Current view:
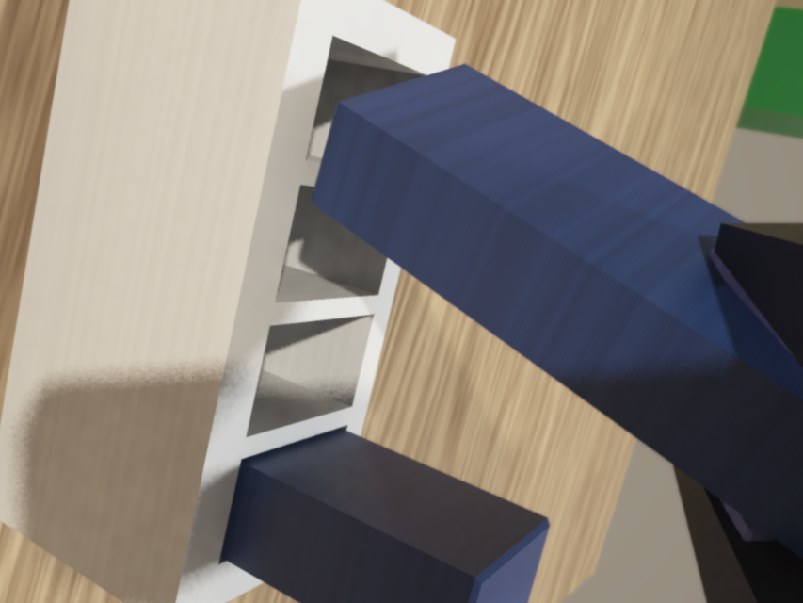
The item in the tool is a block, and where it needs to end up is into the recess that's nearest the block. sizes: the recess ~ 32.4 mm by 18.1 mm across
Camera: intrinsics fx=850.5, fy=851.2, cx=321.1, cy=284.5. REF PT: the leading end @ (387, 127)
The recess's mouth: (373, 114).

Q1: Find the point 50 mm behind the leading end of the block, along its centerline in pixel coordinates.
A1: (683, 317)

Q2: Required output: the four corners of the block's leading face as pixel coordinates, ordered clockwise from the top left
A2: (336, 103), (456, 66), (427, 147), (312, 193)

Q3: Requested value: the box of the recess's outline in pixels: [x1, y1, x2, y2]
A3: [305, 35, 430, 178]

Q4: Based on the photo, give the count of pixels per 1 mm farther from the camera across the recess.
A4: 3.2

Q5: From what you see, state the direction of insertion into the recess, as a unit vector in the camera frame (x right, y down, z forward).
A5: [-0.82, -0.27, 0.51]

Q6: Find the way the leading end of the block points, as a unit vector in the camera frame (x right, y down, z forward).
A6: [-0.72, -0.56, 0.42]

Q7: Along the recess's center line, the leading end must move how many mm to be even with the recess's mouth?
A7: 6.0 mm

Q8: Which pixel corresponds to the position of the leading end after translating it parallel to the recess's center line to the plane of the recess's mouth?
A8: (353, 120)

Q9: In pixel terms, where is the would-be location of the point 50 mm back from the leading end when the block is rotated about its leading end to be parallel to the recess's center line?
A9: (740, 201)

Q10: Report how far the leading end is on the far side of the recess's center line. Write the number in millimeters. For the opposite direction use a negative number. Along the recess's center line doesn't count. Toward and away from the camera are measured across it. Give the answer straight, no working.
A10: -5.5

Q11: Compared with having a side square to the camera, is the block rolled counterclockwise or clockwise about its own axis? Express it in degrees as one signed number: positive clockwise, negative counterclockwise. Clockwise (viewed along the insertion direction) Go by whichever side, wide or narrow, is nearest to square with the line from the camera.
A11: -30

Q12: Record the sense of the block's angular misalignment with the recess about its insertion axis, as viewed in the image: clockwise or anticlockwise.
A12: anticlockwise

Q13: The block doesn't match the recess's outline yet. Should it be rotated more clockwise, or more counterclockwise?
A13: It should be rotated more clockwise.

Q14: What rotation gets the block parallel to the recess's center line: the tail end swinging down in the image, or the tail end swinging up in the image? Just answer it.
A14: up

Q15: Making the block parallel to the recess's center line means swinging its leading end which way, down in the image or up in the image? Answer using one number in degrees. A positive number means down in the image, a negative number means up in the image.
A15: 18
